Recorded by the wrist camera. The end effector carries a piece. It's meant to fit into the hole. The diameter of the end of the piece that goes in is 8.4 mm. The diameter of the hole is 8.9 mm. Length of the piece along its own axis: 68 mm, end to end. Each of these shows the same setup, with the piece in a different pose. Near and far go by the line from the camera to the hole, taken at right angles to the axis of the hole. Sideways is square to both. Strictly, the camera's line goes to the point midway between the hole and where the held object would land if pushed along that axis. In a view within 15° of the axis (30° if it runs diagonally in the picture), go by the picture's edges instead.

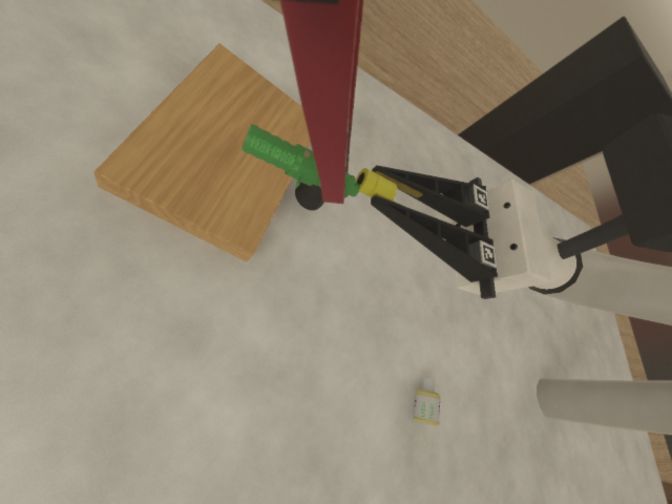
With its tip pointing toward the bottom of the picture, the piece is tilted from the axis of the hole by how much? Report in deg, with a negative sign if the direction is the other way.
0

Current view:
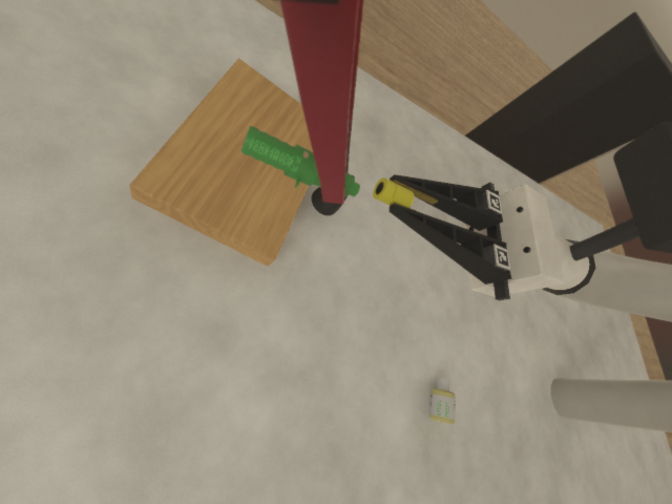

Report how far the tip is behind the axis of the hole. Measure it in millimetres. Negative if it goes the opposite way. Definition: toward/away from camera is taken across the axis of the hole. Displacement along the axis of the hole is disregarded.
-6.5

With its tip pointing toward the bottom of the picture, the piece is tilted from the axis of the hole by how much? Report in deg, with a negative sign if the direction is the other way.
0

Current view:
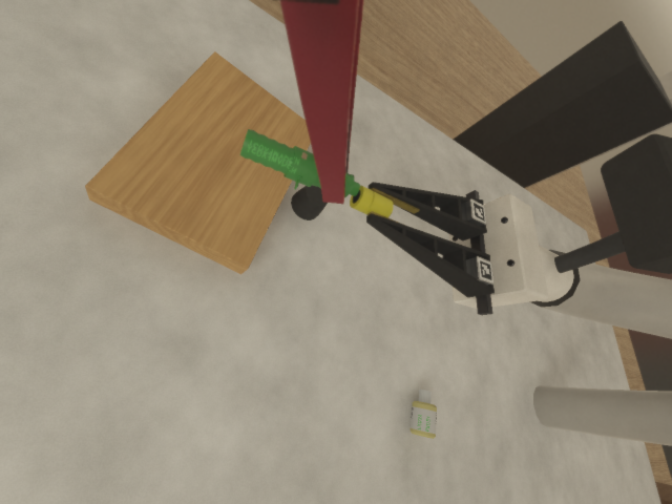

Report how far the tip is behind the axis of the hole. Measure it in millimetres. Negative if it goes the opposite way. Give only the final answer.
3.1

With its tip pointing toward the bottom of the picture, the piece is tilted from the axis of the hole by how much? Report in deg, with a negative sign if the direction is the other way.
-3
